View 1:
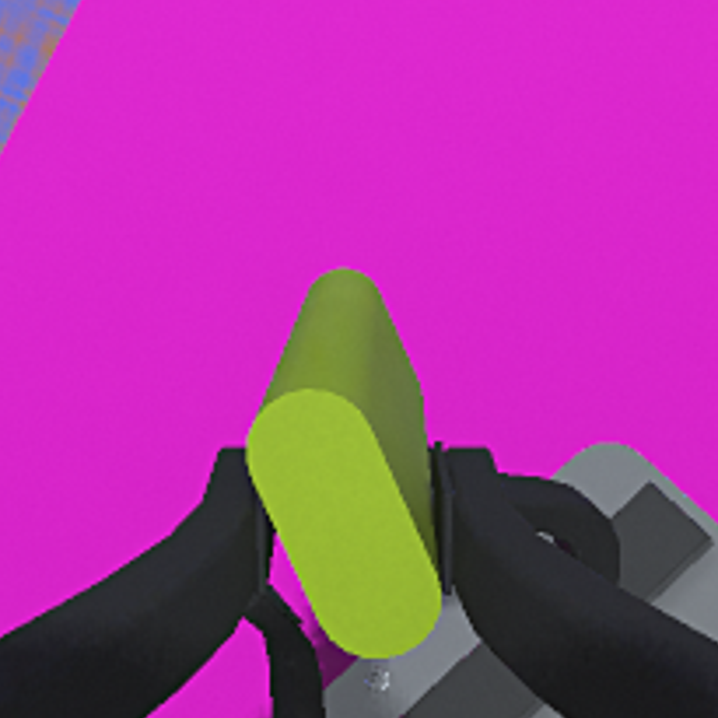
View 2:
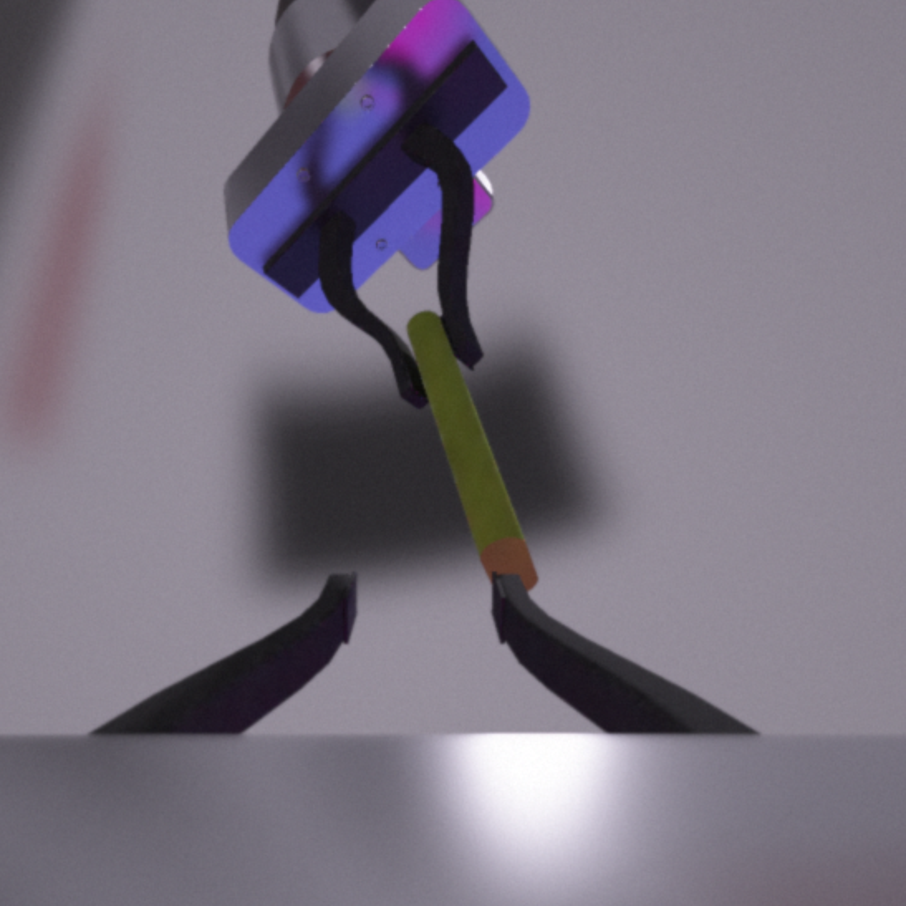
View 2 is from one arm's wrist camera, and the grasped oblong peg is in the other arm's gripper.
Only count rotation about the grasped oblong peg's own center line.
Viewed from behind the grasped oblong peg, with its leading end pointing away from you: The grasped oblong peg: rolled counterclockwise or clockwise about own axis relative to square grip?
Counterclockwise
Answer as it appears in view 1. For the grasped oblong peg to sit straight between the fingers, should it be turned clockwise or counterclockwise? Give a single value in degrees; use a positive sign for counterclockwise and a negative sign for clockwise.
-23.8
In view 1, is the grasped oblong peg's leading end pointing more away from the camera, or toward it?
Away
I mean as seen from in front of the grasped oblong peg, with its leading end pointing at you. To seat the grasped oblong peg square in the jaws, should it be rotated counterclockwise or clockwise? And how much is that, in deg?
Counterclockwise, 23.8 degrees
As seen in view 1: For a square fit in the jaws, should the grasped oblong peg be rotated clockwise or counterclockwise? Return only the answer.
Clockwise
